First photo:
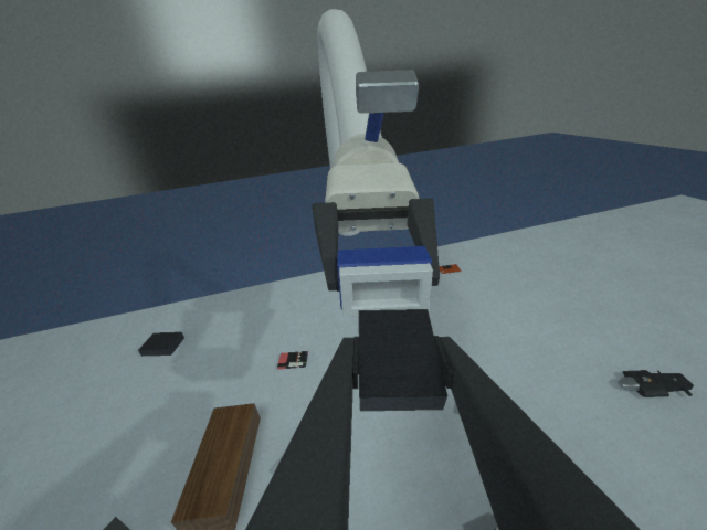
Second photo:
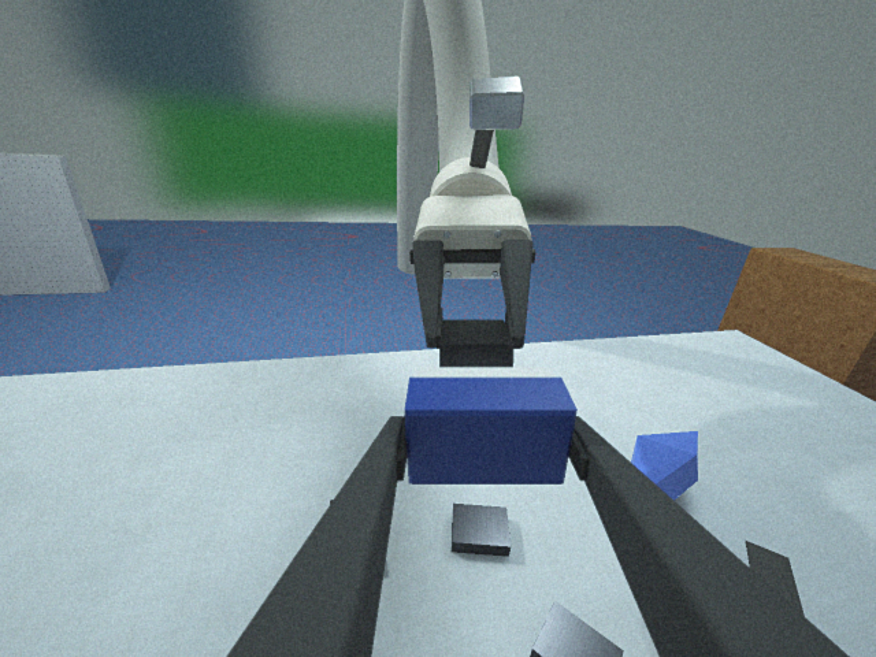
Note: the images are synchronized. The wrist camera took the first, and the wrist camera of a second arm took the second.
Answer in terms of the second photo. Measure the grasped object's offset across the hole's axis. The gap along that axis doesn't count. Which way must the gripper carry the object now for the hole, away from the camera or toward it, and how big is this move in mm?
Away from the camera, 4 mm.
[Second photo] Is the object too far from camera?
No
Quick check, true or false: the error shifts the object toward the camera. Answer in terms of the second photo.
True
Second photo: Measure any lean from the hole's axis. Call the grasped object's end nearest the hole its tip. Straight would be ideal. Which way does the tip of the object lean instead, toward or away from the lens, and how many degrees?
Toward the lens, 11°
